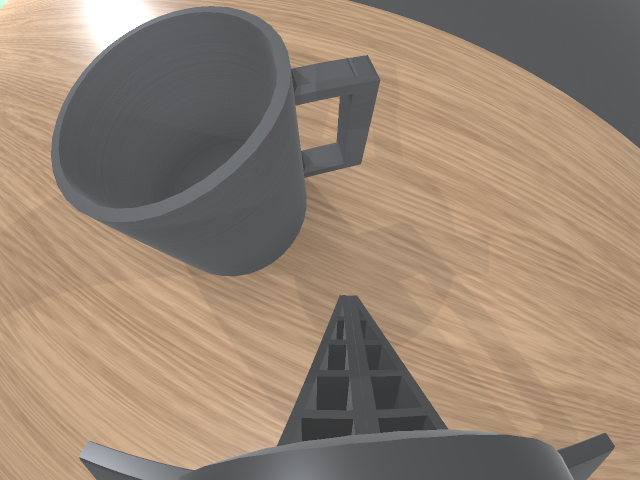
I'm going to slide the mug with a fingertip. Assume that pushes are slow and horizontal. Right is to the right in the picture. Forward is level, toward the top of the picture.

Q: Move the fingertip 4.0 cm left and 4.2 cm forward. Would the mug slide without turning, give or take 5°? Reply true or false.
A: true
